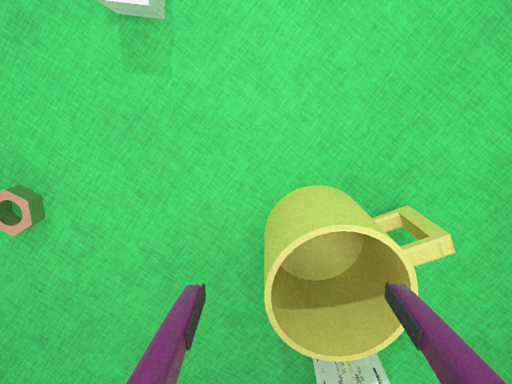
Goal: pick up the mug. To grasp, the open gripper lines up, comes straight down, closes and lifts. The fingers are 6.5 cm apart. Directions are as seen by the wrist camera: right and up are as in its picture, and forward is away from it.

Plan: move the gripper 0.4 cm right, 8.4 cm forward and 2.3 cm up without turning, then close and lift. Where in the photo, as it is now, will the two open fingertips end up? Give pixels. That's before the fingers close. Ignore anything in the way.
(233, 213) and (339, 212)

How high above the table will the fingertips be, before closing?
5.8 cm

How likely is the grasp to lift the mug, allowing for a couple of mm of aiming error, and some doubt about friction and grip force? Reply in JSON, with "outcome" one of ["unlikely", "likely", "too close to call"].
{"outcome": "unlikely"}

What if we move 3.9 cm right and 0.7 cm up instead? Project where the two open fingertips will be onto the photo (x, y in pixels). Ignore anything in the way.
(311, 270) and (491, 269)

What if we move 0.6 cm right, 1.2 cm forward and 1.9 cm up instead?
(224, 235) and (387, 233)

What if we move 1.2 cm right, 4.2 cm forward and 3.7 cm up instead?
(242, 191) and (376, 189)
